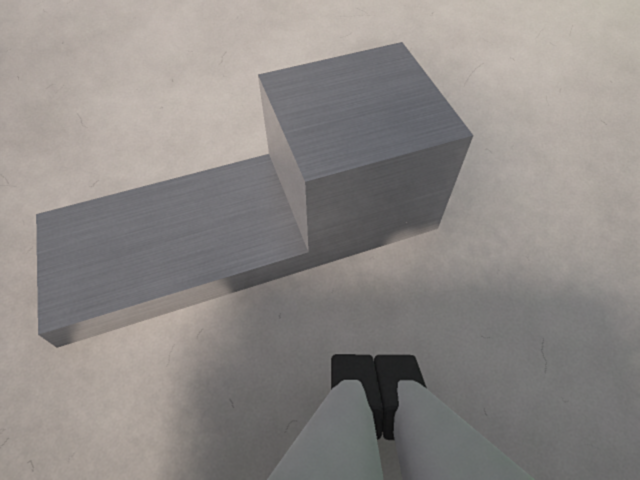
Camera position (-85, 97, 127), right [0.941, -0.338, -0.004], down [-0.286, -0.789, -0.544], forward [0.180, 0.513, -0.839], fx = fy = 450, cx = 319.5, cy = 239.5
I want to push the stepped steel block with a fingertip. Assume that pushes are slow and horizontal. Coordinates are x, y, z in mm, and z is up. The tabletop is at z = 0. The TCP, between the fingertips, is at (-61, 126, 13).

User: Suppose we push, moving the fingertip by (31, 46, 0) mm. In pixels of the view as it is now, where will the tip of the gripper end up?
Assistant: (405, 200)

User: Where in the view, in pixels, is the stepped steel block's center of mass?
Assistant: (301, 182)

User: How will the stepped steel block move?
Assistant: It slides, and turns counterclockwise by about 10° (seen from above).

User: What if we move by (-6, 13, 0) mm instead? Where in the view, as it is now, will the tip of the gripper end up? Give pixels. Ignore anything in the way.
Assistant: (332, 329)

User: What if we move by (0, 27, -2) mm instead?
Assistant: (335, 283)

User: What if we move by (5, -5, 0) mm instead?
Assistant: (398, 380)

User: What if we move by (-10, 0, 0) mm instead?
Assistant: (337, 381)
